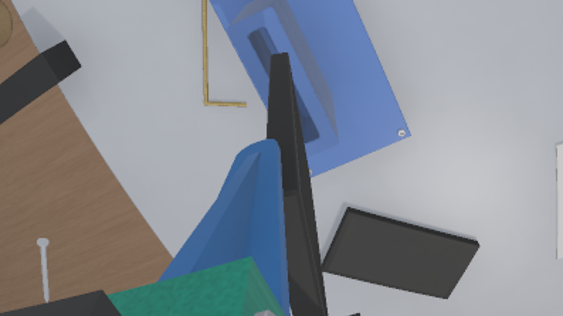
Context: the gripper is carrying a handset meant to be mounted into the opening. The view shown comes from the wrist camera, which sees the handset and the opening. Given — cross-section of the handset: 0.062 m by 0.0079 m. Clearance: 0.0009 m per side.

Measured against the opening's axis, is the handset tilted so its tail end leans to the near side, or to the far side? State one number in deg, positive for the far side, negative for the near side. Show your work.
If it were straight, the handset would be seen about 22° from end-on
It's seen about 22° from end-on
Its tail end leans 22 - 22 = 0°
Answer: 0
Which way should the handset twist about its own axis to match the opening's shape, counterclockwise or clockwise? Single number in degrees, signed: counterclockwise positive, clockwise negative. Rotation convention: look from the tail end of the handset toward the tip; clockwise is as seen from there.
+16
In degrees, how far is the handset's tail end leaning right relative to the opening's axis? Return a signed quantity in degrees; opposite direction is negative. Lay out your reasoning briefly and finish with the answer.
Tip at (291, 117)
50 mm back along its center line: (294, 169)
If it were straight, that would be at (286, 169)
The difference has a component of 8.0 px right
At about 2.76 px/mm, that's 8.0 / 2.76 = 2.9 mm
Its tail end leans asin(2.9 / 50) = 3° that way, so its tip points left
Answer: +3
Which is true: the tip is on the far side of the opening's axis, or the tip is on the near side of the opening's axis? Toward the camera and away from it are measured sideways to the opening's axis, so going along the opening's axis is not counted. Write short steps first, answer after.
Tip at (291, 117), opening at (284, 87)
Gap along the axis ≈ 23.8 mm
Pushed straight in, it lands at (292, 100)
Its miss has a component of 11.4 px to the far side
Scale that way ≈ 1.9 px/mm
Offset = 11.4 / 1.9 = 6.0 mm
Answer: far side
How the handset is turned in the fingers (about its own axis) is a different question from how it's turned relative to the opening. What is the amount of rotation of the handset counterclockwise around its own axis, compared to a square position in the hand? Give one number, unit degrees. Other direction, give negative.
-12
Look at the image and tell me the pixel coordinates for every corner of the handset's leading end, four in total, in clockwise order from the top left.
(272, 55), (286, 53), (308, 174), (295, 176)
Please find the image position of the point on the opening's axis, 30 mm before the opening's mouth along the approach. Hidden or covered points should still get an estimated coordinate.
(281, 109)
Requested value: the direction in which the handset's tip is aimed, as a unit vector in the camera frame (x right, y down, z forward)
[-0.07, -0.38, 0.92]
